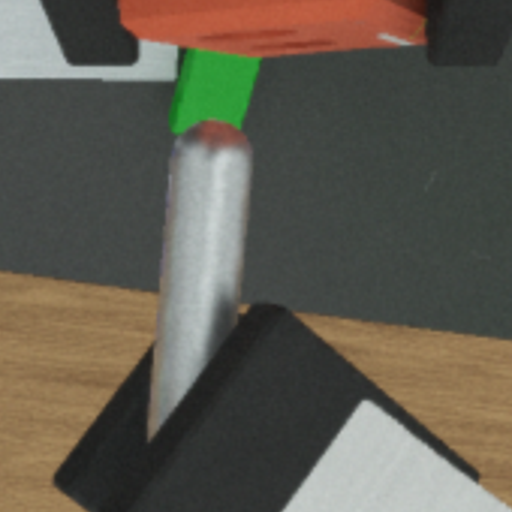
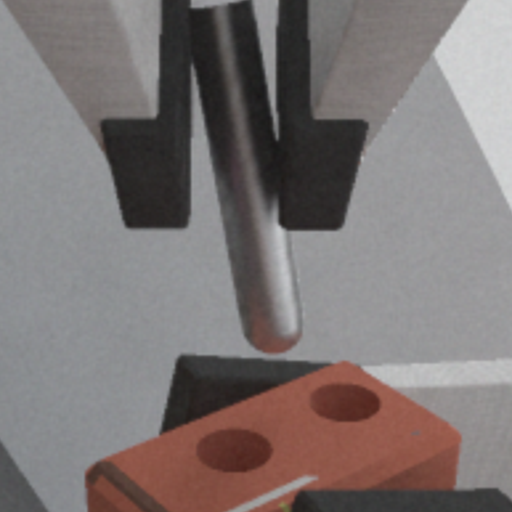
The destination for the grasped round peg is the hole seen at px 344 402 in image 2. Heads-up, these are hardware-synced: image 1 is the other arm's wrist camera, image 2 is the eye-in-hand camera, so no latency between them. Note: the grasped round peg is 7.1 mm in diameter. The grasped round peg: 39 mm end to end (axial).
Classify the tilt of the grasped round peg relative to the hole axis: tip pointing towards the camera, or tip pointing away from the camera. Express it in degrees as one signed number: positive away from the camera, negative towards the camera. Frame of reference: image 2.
-6

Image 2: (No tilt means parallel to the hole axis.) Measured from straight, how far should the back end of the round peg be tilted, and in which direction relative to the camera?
6°, toward the camera

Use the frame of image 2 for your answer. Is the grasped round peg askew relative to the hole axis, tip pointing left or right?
right

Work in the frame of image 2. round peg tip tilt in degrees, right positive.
10
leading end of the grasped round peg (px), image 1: x=216, y=120
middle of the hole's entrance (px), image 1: x=247, y=35
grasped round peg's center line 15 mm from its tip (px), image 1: x=199, y=291
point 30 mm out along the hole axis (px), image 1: x=273, y=404
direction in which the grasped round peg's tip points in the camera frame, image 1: [0.10, -0.98, -0.18]
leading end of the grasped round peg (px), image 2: x=278, y=350
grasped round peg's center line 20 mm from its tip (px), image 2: x=248, y=177
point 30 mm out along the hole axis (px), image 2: x=358, y=151
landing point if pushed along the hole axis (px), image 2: x=276, y=400
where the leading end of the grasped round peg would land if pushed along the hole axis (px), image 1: x=210, y=44
